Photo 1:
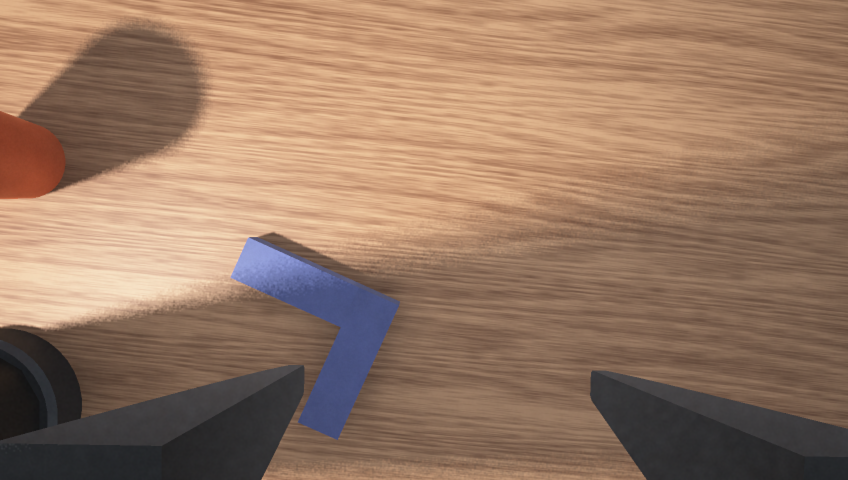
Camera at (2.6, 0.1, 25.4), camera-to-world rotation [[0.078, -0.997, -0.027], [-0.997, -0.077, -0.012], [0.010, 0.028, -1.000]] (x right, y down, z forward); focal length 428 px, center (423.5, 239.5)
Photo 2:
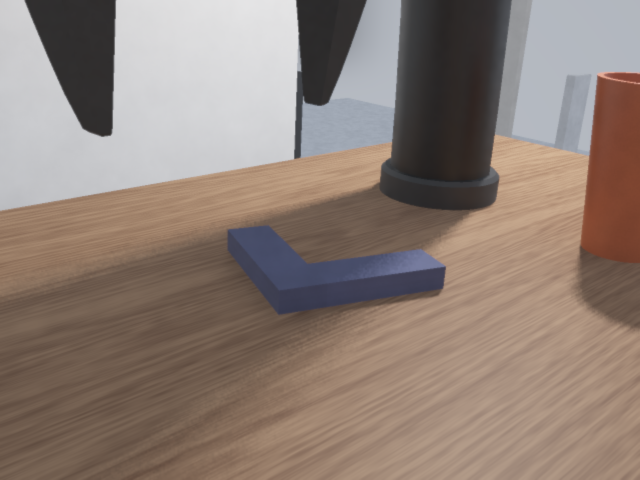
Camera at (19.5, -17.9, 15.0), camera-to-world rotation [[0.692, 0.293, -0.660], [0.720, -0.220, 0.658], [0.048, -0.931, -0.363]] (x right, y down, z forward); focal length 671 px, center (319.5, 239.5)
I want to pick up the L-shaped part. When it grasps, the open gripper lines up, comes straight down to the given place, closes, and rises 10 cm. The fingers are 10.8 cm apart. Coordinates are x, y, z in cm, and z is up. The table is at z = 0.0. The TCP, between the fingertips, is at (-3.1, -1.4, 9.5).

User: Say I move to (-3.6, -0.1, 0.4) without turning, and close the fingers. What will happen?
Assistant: It's held firmly, and lifts cleanly.

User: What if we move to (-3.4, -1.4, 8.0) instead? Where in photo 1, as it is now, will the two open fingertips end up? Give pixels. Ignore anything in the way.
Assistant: (313, 375) and (576, 380)

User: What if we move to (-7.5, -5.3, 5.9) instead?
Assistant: (401, 451) and (634, 455)
